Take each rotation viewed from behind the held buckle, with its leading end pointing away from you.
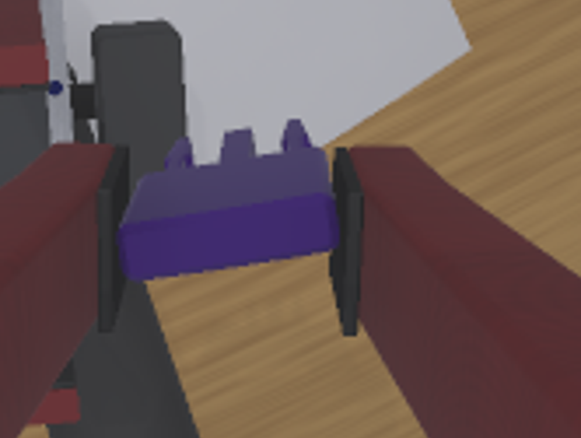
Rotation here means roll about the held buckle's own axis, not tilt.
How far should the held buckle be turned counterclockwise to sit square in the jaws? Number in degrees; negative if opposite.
-11
